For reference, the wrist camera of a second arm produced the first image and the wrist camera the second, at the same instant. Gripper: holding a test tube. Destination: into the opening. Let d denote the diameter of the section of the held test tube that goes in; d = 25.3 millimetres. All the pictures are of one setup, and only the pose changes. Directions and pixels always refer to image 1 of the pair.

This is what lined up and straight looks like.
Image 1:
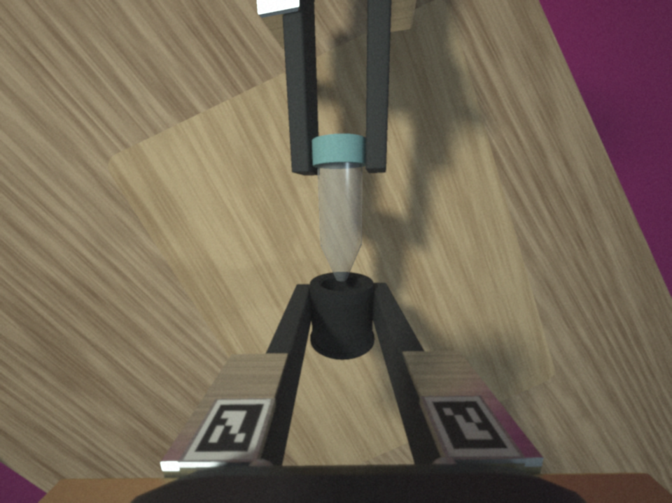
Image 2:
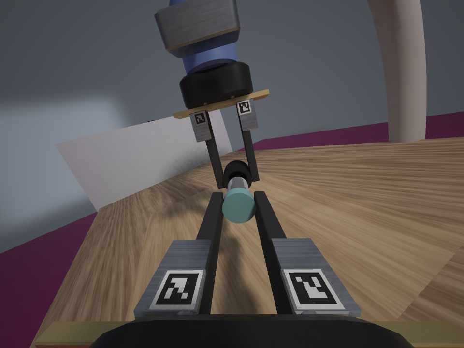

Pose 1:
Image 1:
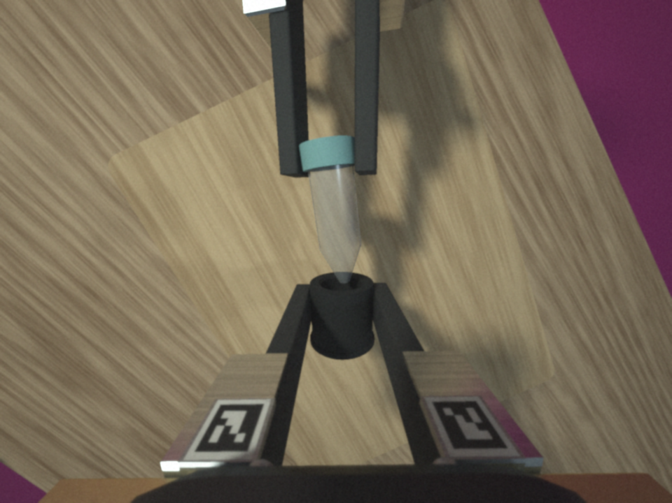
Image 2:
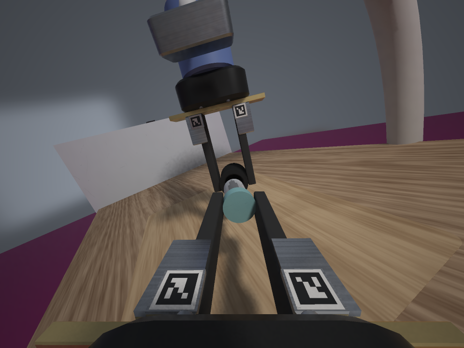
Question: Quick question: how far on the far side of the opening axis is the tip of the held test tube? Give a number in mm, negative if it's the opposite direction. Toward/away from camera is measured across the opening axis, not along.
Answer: -0.4
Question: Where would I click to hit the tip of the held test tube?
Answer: (344, 281)

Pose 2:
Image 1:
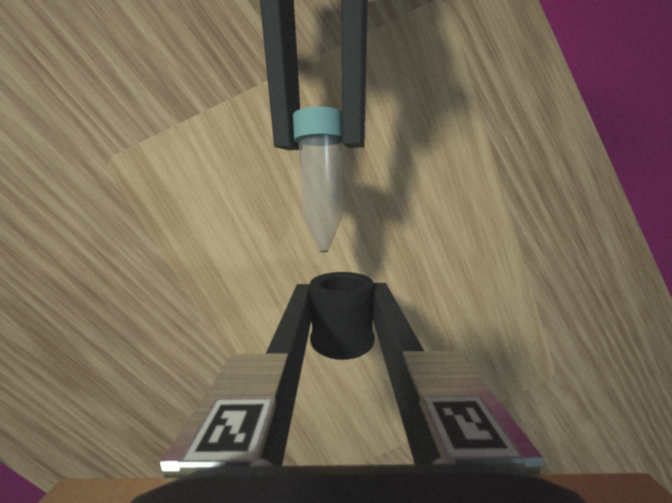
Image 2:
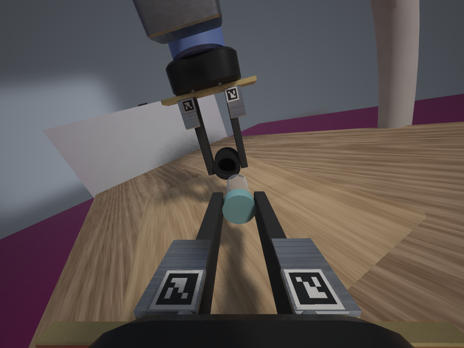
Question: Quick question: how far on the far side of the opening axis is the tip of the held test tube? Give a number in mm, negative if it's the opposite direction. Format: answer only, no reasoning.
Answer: 11.4
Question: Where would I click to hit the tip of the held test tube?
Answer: (323, 251)

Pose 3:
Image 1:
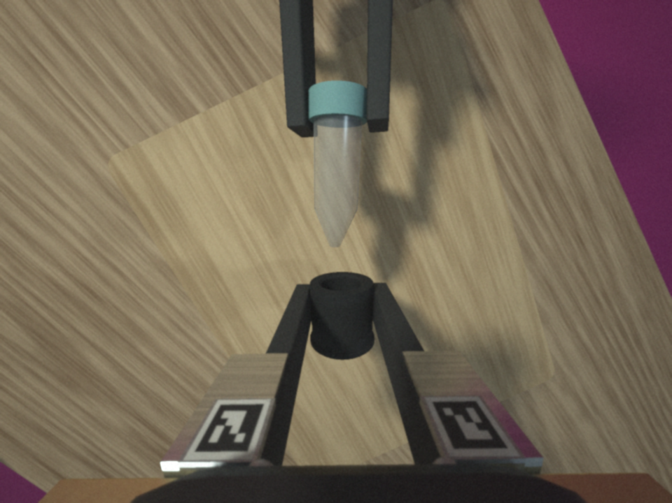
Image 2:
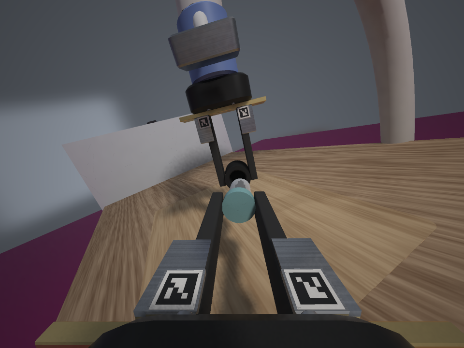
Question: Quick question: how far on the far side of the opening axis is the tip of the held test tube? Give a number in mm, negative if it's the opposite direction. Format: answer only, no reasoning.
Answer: 0.4
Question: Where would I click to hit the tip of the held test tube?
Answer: (334, 245)

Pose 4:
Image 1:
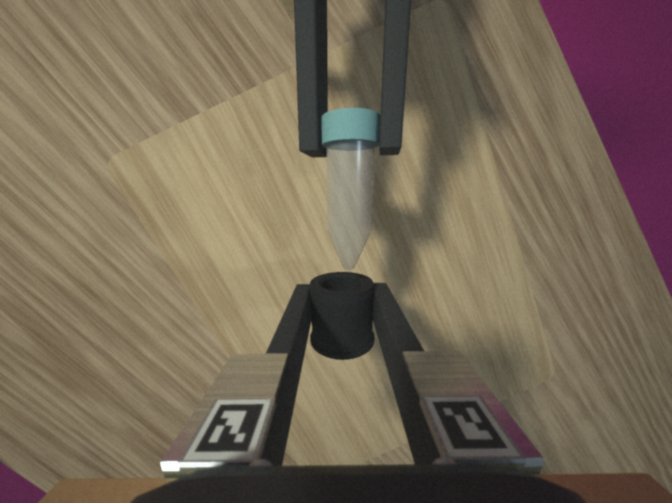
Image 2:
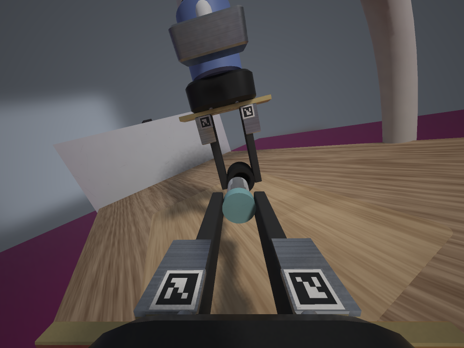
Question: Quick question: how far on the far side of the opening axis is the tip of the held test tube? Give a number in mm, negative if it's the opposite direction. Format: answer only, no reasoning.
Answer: -5.3
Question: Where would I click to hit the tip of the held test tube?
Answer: (348, 268)

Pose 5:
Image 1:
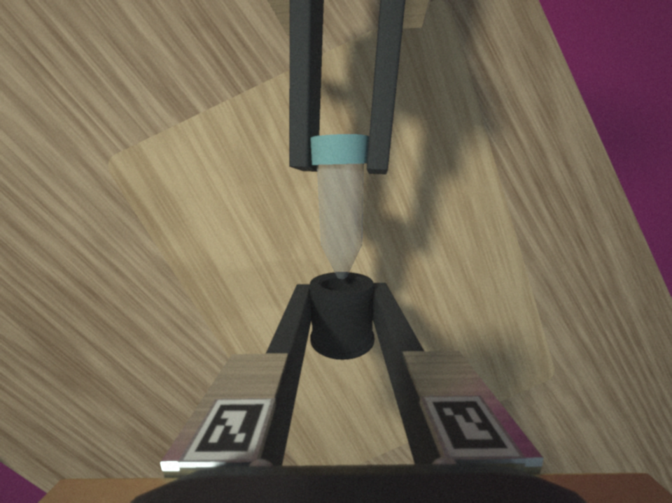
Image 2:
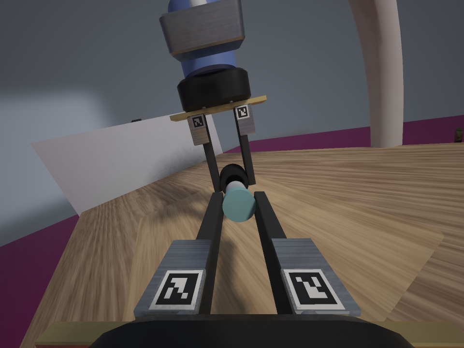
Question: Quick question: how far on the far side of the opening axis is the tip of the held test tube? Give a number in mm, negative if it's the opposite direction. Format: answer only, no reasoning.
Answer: 3.3
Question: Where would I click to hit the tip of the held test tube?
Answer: (342, 276)
